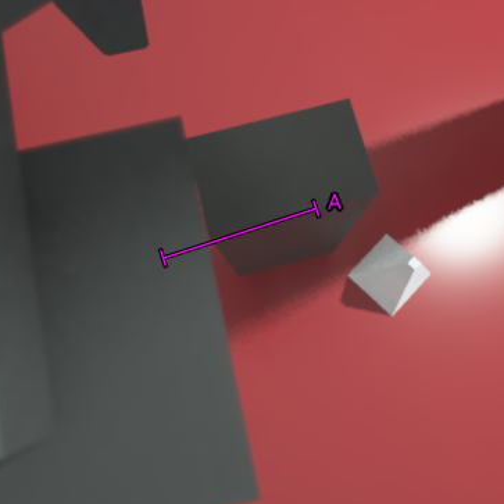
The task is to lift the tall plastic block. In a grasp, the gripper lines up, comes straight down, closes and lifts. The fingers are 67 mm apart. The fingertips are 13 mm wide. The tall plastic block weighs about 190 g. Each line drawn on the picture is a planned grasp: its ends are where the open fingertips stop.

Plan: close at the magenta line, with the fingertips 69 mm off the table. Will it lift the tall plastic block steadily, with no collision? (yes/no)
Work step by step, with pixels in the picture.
Open fingertips: (163, 258) and (316, 208)
Way in: a finger hits the tall plastic block at (321, 162).
Answer: no
